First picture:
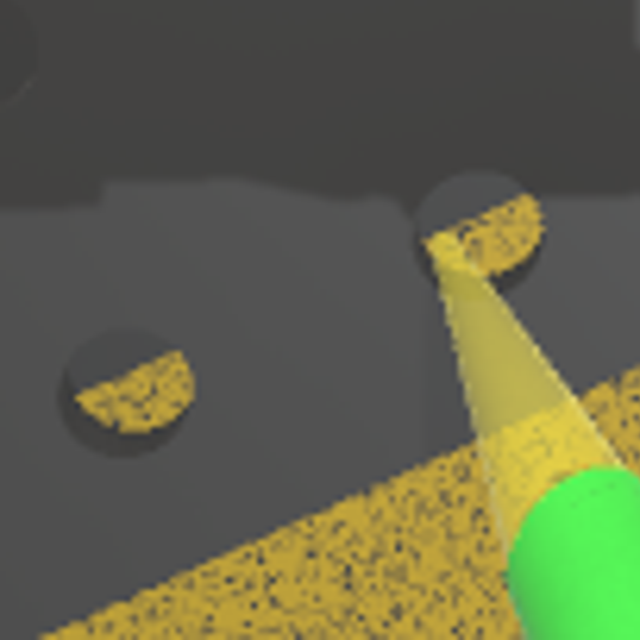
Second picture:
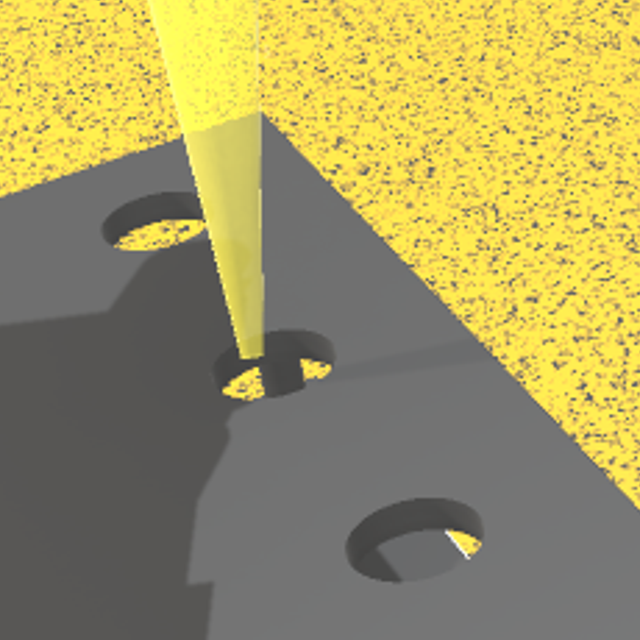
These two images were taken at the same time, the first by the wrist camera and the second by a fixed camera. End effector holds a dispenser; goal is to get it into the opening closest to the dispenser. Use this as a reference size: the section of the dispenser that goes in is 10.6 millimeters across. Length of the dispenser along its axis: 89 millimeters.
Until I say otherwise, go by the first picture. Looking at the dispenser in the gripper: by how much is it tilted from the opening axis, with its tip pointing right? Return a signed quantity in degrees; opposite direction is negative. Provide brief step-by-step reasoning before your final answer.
Tip at x=442, y=242
30 mm back along its center line: x=550, y=477
If it were straight, that would be at x=394, y=501
The difference has a component of 150.8 px right
At about 13.22 px/mm, that's 150.8 / 13.22 = 11.4 mm
Its back end leans asin(11.4 / 30) = 22° that way, so its tip points left
=> -22
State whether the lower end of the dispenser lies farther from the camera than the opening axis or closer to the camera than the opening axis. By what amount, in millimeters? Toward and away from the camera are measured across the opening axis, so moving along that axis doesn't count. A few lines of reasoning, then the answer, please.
The first picture: tip at x=442, y=242, opening at x=477, y=235
The second picture: tip at x=252, y=356, opening at x=273, y=363
Let g be the gap along the axis, d the offset away from the first picture's camera, and s the offset to the right in the first picture
s ≈ -3.1 mm
In the first picture it looks 0.8 mm out along the axis: 0.55 g + 0.84 d + 0.01 s = 0.8
In the second picture it looks 1.1 mm out along the axis: 0.86 g - 0.16 d + 0.49 s = 1.1
Solving: g = 2.9 mm, d = -0.9 mm
=> Closer, 0.9 mm
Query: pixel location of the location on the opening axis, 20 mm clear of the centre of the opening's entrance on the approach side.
x=453, y=392
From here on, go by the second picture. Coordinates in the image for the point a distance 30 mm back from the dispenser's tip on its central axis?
x=210, y=45
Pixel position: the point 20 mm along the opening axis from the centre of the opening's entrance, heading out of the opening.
x=235, y=184
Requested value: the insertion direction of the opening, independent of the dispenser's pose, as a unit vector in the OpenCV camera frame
[0.12, 0.88, 0.45]
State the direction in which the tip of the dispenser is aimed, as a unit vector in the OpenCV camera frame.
[0.12, 0.99, 0.08]
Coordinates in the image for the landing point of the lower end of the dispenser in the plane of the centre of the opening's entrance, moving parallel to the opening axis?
x=258, y=381
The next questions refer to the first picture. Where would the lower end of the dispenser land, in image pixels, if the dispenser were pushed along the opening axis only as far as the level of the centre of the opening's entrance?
x=446, y=222
